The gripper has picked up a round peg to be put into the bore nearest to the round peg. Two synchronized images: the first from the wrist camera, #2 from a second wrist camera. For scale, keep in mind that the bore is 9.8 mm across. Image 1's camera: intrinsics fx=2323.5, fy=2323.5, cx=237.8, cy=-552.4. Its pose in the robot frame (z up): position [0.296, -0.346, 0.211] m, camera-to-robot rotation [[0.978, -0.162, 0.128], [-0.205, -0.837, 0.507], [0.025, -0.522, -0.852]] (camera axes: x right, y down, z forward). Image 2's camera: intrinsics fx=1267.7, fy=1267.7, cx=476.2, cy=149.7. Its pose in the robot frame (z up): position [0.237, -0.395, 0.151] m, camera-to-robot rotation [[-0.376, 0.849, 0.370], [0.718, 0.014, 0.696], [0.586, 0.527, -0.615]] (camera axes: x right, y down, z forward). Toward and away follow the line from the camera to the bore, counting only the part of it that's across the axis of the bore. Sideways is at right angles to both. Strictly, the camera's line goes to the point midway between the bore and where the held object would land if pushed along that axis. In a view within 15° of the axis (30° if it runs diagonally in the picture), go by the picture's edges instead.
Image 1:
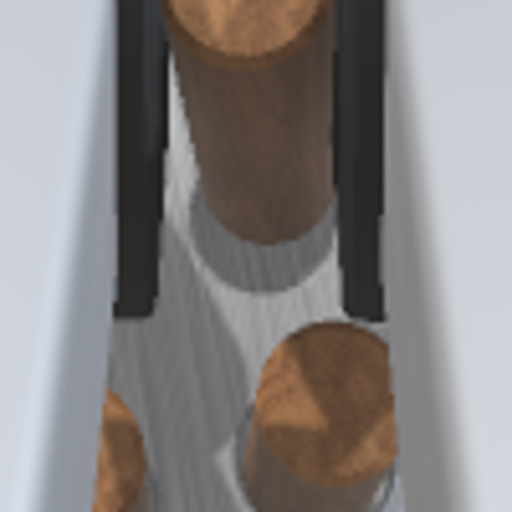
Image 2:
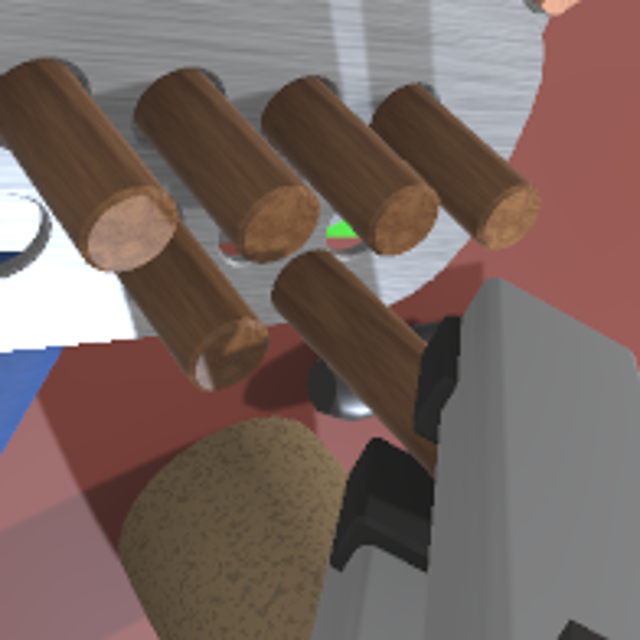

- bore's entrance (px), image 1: (264, 217)
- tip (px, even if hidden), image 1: (269, 175)
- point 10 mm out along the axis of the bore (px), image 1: (269, 180)
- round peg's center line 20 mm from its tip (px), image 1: (258, 87)
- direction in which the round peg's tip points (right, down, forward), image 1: [0.04, 0.52, 0.85]
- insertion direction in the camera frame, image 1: [-0.03, 0.52, 0.85]
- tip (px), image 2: (303, 280)
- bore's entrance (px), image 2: (258, 229)
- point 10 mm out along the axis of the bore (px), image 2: (301, 280)
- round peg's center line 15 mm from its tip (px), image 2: (379, 356)
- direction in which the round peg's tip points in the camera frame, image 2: [-0.62, -0.47, 0.63]
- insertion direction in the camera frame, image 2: [-0.59, -0.53, 0.61]
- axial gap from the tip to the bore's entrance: 10.0 mm
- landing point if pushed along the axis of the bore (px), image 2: (260, 229)
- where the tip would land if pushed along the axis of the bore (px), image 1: (263, 213)
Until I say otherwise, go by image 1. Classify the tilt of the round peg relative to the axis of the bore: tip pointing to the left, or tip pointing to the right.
right
